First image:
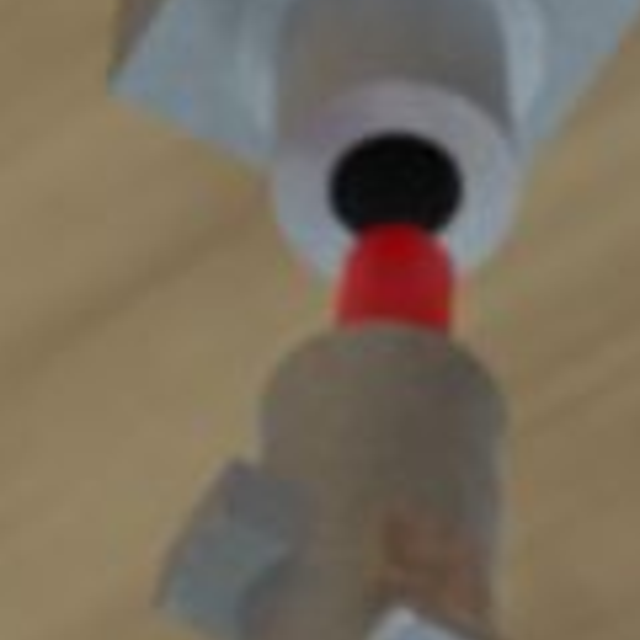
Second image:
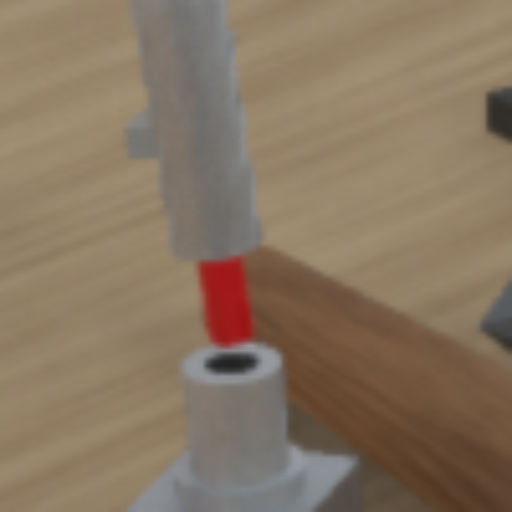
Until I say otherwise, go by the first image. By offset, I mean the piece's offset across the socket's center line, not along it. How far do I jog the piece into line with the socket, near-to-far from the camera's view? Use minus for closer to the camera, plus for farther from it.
-2.0 mm
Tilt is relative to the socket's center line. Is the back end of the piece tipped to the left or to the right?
left
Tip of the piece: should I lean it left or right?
Left.
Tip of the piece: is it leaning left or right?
Right.
